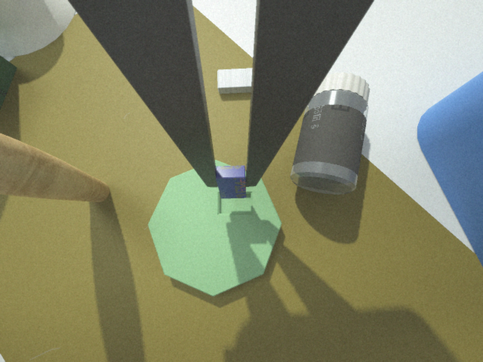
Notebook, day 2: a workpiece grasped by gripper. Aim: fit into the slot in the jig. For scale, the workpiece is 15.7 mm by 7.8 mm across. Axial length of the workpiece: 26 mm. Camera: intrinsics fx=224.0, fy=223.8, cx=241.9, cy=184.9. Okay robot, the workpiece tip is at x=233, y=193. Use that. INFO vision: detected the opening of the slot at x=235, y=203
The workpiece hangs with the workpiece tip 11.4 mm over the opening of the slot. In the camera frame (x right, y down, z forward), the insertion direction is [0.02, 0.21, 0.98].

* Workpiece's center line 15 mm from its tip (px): x=232, y=181
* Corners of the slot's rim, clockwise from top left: x=219, y=193, x=250, y=193, x=251, y=213, x=219, y=213
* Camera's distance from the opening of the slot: 15.3 cm
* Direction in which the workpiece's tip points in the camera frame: [0.04, 0.48, 0.88]
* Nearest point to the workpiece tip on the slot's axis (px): x=234, y=200
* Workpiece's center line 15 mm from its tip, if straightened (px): x=232, y=188

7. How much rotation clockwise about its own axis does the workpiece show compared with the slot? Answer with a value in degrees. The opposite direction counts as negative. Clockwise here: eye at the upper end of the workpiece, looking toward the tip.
-0.9

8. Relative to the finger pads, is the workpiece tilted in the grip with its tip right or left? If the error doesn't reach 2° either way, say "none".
Right

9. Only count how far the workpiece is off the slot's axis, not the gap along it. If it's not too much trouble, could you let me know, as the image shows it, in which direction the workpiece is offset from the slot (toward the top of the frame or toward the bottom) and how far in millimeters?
Toward the top of the frame, 5.0 mm

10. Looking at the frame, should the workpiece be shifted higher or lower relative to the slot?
Lower

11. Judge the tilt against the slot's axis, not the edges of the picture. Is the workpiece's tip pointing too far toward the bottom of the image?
Yes

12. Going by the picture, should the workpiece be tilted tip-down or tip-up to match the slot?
tip-up
